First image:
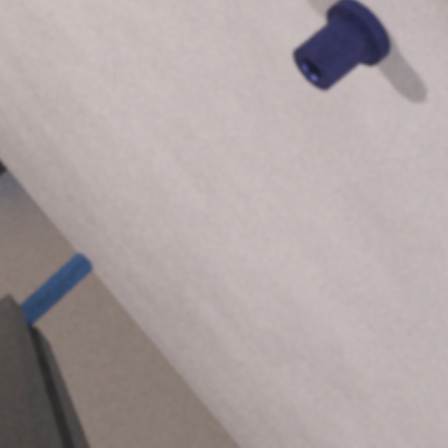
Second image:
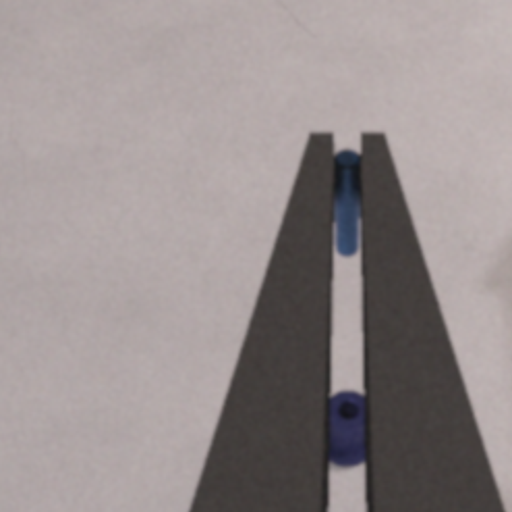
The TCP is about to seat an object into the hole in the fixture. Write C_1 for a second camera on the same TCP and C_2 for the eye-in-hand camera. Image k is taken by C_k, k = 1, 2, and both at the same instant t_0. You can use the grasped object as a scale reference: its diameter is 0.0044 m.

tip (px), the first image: (86, 259)
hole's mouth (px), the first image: (311, 69)
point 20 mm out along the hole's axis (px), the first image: (228, 136)
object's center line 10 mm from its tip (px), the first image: (47, 295)
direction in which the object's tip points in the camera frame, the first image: [0.73, -0.67, 0.14]
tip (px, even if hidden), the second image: (347, 248)
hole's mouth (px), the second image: (348, 409)
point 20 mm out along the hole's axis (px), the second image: (348, 355)
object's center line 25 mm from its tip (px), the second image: (347, 164)
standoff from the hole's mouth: 55 mm
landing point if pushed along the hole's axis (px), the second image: (345, 416)
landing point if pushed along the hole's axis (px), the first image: (318, 72)
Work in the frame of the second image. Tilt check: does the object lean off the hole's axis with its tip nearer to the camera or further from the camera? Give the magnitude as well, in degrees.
further, 8°
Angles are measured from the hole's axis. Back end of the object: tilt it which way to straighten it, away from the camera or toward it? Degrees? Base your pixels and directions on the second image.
Away from the camera, 8°
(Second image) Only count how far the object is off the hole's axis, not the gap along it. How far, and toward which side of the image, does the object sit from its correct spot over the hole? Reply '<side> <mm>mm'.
left 1mm
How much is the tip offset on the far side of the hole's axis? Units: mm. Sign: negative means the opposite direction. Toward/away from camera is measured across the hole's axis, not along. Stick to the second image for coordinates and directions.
-2
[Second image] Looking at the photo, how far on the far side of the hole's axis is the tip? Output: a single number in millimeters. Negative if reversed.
-2
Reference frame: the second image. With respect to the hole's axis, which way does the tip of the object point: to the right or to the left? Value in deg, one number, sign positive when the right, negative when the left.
0
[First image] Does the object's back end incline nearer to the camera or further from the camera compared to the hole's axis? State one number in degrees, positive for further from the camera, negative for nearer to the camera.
-7
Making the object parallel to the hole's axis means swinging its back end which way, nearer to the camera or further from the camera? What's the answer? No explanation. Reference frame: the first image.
further
